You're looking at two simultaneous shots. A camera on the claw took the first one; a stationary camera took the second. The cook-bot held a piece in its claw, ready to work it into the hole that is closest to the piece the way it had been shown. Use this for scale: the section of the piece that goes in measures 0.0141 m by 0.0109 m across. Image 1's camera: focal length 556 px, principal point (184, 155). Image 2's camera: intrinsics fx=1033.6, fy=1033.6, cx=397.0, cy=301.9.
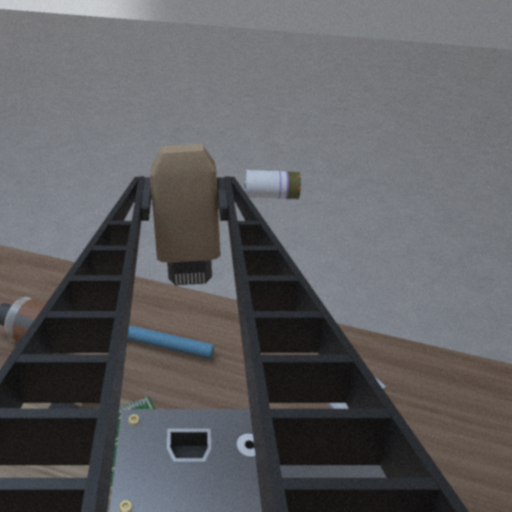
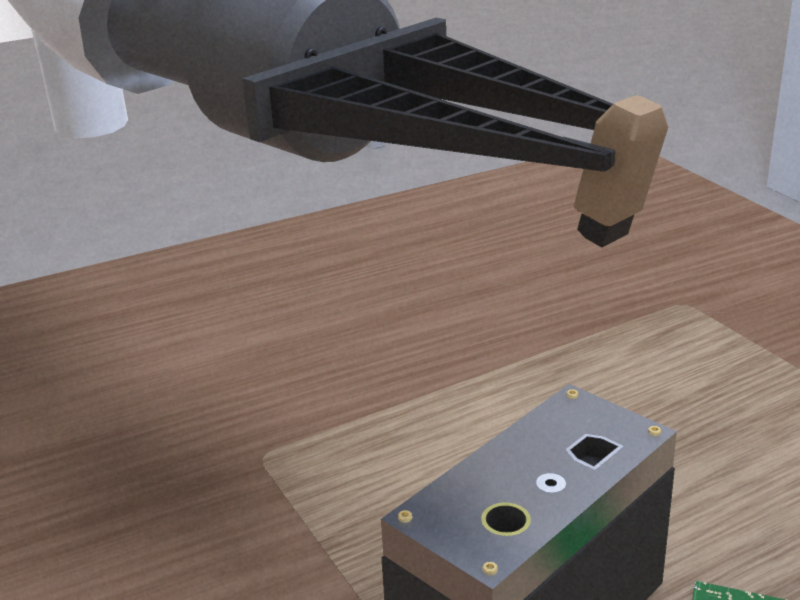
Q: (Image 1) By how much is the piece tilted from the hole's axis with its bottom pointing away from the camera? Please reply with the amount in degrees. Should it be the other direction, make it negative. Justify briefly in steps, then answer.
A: If it were straight, the piece would be seen about 52° from end-on
It's seen about 63° from end-on
Its tail end leans 63 - 52 = 11° further from the camera, so its bottom points nearer to the camera
Final answer: -11

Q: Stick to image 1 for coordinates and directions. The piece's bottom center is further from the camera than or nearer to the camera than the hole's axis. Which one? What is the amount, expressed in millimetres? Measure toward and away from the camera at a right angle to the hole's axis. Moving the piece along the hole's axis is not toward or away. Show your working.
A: Image 1: bottom at (190, 277), hole at (189, 444)
Image 2: bottom at (600, 233), hole at (592, 449)
Let g be the gap along the axis, d the offset away from image 1's camera, and s the offset to the right in image 1
s ≈ 0.2 mm
In image 1 it looks 47.5 mm out along the axis: 0.6 g + 0.8 d = 47.5
In image 2 it looks 65.1 mm out along the axis: 0.8 g - 0.34 d - 0.5 s = 65.1
Solving: g = 80.9 mm, d = -1.3 mm
Final answer: nearer, 1.3 mm

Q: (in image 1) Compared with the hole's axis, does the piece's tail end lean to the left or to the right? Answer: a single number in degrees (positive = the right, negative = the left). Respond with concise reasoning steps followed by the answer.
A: Bottom at (190, 277)
30 mm back along its center line: (184, 187)
If it were straight, that would be at (190, 195)
The difference has a component of 6.5 px to the left
At about 3.32 px/mm, that's 6.5 / 3.32 = 2.0 mm
Its tail end leans asin(2.0 / 30) = 4° that way, so its bottom points to the right
Final answer: -4
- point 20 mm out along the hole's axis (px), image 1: (189, 408)
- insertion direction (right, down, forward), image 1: [0.00, 0.90, 0.44]
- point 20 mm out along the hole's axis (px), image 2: (595, 401)
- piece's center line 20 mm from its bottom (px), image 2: (617, 175)
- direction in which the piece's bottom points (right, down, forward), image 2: [-0.14, 0.81, 0.56]
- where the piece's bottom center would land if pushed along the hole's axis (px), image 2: (588, 448)
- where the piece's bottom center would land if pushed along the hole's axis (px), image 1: (189, 448)
